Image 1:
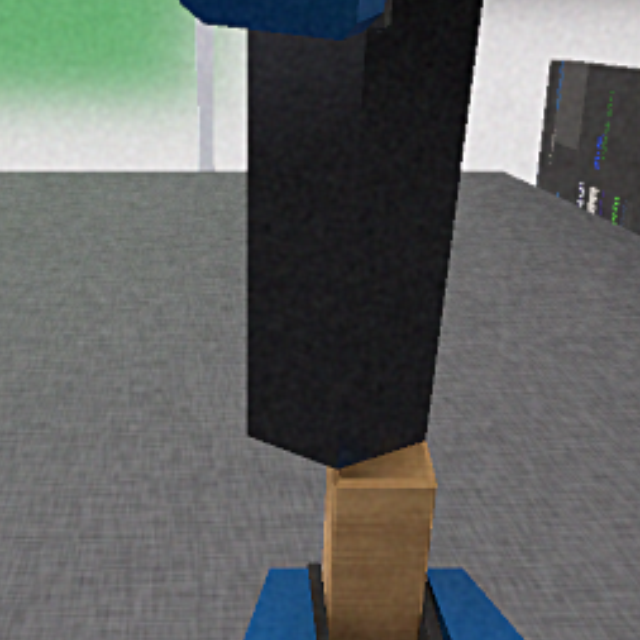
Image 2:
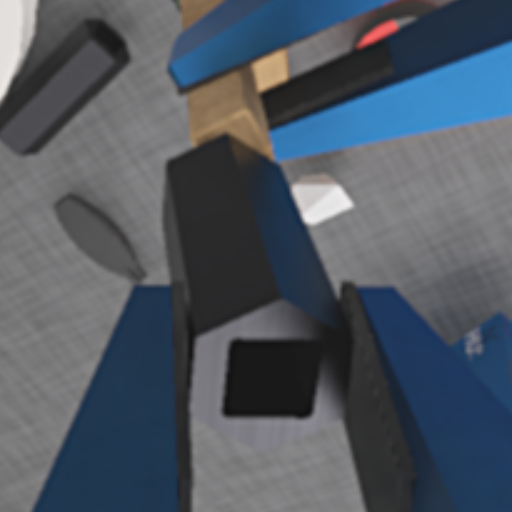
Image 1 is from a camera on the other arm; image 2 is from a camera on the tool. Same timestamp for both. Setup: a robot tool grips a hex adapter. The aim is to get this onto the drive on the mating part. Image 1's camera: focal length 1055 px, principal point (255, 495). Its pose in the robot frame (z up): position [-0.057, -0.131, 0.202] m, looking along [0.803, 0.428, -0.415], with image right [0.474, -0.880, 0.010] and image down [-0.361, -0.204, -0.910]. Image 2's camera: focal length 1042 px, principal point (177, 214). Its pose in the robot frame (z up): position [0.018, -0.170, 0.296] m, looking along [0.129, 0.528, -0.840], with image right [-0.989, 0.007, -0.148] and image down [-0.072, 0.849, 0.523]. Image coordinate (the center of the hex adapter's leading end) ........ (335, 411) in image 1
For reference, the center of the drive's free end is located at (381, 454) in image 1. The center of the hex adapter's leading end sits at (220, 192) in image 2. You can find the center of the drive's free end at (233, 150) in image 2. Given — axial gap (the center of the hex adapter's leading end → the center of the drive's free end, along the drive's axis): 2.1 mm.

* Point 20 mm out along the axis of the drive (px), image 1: (397, 252)
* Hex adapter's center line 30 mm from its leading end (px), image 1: (355, 95)
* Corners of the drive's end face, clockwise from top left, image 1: (334, 431), (419, 431), (431, 479), (340, 479)
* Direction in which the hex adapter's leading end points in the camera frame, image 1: [0.00, 0.78, 0.63]
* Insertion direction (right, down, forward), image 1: [0.00, 0.82, 0.57]
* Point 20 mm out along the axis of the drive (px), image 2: (243, 214)
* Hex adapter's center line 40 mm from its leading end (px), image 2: (261, 340)
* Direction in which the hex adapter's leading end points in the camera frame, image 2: [-0.07, -0.43, 0.90]
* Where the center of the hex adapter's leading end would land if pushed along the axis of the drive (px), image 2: (219, 186)
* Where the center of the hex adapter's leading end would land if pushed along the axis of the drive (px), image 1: (334, 430)

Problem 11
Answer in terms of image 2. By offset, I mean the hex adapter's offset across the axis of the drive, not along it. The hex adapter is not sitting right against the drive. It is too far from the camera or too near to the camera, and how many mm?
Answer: Too far from the camera, by 5.4 mm.

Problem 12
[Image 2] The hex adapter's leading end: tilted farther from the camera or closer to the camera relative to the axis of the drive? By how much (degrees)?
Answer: Farther, 2°

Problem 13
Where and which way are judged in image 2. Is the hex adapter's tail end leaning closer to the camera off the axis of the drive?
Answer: Yes

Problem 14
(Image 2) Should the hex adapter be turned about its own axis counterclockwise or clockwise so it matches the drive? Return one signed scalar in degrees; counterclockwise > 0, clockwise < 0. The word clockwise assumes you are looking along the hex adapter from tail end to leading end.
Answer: 33

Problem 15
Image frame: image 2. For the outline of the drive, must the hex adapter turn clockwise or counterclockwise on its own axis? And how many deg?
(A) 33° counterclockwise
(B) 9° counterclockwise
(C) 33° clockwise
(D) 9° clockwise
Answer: A

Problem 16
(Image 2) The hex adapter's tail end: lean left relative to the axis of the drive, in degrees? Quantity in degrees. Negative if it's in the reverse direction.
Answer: -4

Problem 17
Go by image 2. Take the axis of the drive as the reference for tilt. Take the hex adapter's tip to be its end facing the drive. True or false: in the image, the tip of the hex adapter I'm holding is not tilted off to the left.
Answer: False

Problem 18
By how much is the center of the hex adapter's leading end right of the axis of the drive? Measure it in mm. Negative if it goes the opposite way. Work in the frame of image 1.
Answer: -4.6

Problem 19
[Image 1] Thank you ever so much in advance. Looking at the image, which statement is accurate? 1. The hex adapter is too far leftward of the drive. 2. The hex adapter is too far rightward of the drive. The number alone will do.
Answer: 1
